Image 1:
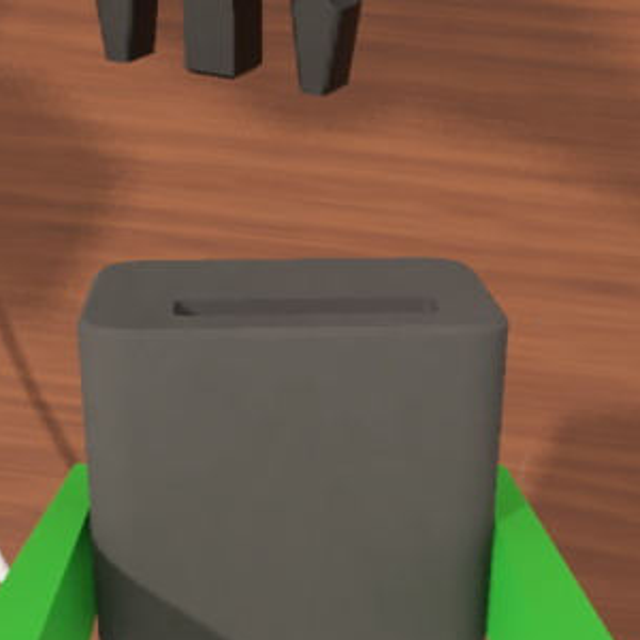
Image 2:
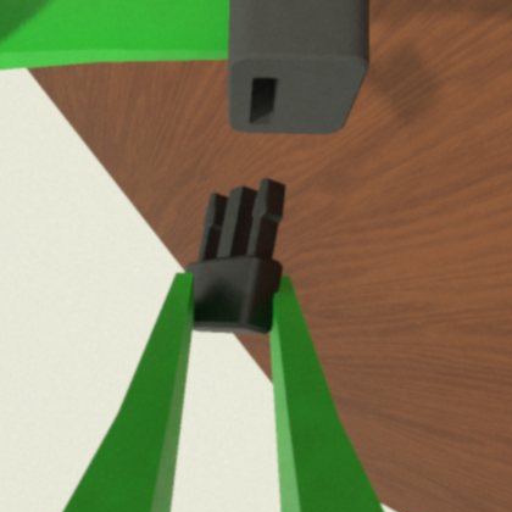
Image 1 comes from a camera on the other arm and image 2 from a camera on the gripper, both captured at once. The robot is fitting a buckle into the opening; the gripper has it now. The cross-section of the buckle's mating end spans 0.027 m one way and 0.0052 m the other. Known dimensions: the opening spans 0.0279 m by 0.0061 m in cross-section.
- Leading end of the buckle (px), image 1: [223, 71]
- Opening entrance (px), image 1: [305, 306]
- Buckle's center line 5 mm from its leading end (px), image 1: [222, 16]
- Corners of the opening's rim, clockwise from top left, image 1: [174, 300], [432, 296], [440, 312], [172, 315]
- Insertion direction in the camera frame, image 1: [0.00, 0.91, 0.42]
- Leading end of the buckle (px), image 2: [246, 189]
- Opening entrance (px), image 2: [263, 102]
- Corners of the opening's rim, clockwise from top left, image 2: [252, 77], [279, 77], [272, 124], [249, 124]
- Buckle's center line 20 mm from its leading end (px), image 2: [229, 276]
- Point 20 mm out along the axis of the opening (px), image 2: [261, 183]
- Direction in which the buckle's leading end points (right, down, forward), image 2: [0.19, -0.97, 0.14]
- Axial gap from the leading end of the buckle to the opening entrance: 24 mm
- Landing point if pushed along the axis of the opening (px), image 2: [248, 88]
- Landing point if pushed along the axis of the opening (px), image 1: [228, 316]
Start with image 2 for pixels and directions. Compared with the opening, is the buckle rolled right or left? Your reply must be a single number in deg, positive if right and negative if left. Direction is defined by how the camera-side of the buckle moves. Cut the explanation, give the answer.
32
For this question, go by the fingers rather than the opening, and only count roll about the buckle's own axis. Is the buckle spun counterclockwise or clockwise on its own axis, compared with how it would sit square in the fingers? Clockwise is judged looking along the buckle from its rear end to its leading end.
Clockwise
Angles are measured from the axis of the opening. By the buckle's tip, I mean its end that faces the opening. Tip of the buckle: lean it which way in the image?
Left
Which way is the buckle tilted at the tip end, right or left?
Right
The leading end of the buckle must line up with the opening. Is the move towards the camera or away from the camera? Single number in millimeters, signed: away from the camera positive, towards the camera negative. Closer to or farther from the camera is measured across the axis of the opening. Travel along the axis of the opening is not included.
8
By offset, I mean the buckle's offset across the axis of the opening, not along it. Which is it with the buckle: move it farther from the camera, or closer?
Move it farther from the camera, 8 mm.
